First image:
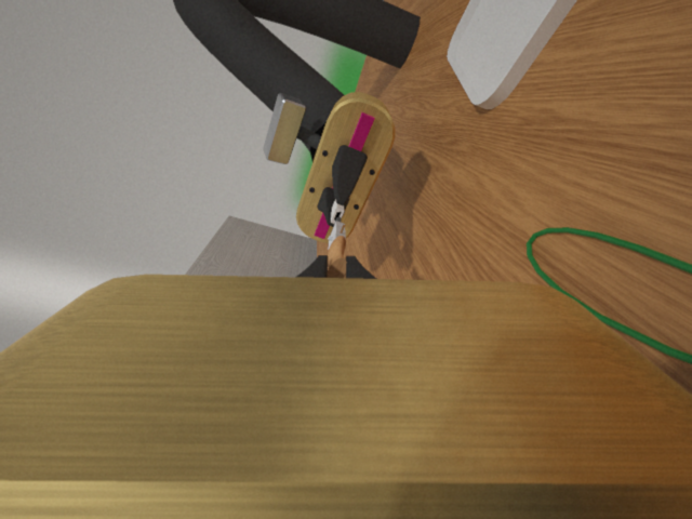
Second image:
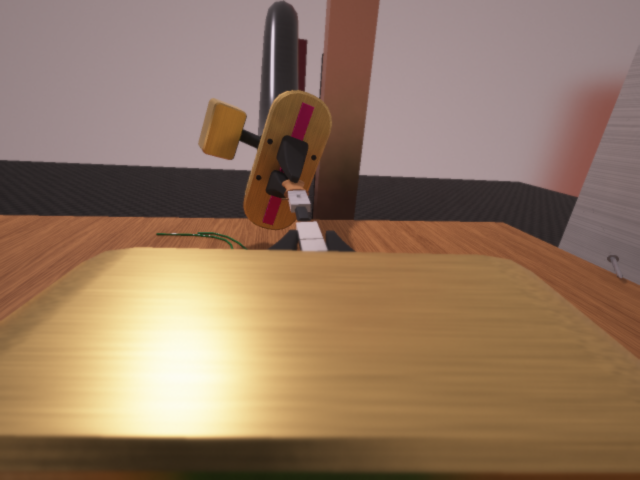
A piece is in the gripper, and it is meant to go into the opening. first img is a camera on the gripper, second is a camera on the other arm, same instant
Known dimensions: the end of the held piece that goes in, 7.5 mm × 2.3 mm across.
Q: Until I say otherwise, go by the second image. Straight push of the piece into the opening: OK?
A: Yes. It's lined up and straight, so push it straight in.
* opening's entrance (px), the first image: (337, 216)
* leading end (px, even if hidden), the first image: (337, 221)
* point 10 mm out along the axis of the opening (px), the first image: (337, 221)
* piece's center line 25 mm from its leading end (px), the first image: (336, 236)
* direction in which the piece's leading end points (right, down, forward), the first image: [-0.01, -0.41, 0.91]
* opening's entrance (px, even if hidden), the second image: (306, 226)
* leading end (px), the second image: (304, 219)
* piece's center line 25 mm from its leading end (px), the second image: (299, 203)
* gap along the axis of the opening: 9.4 mm
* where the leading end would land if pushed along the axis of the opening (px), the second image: (306, 226)
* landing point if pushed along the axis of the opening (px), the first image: (337, 216)
